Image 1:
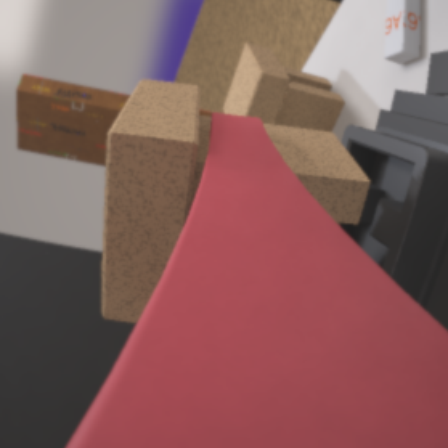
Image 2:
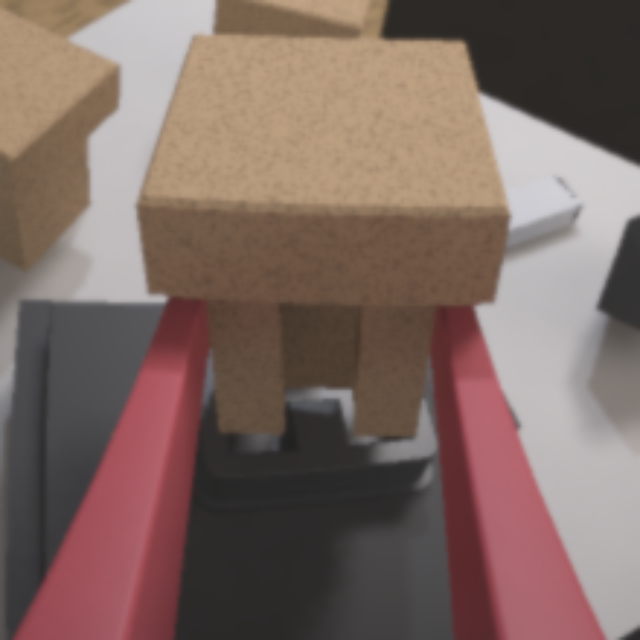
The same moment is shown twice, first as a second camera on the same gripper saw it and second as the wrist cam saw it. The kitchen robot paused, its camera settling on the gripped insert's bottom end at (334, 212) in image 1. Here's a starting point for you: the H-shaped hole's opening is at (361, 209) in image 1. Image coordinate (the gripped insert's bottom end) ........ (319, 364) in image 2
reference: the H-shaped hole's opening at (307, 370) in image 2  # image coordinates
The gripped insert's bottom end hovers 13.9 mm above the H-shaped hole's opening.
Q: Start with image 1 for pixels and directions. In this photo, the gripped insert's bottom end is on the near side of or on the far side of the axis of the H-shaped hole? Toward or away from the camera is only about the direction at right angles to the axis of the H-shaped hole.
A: Near side
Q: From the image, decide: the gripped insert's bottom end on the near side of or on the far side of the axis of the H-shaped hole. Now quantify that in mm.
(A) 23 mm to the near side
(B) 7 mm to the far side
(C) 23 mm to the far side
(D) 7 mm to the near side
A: D
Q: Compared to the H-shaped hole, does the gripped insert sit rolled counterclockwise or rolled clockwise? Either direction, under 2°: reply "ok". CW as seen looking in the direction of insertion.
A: Clockwise
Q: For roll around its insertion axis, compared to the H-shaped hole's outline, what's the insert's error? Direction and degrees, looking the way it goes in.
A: Clockwise 12°
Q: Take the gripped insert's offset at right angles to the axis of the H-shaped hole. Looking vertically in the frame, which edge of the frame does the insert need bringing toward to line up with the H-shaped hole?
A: The top edge
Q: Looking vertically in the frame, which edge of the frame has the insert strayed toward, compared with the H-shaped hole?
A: The bottom edge
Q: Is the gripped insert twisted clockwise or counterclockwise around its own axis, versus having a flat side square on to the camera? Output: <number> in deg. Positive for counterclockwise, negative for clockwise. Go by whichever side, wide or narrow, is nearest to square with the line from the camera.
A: -27
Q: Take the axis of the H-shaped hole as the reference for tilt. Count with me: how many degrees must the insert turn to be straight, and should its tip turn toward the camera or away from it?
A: 11 degrees, away from the camera.
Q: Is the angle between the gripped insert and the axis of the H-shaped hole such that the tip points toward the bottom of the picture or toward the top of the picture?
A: Up
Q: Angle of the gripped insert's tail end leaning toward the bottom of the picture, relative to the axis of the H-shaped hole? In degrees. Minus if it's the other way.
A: +3
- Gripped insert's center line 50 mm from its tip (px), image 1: (166, 193)
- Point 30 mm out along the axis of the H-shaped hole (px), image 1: (278, 195)
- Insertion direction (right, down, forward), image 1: [0.96, 0.19, 0.23]
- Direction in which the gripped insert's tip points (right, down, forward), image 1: [0.99, 0.12, 0.04]
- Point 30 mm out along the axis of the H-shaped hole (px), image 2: (328, 293)
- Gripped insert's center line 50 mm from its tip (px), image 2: (324, 173)
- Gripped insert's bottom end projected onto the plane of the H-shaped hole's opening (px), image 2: (310, 396)
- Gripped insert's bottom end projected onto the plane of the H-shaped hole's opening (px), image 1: (371, 217)
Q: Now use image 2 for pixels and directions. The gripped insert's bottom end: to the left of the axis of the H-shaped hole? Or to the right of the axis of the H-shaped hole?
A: Right
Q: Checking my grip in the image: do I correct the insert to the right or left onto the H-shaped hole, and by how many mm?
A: Left, 2 mm
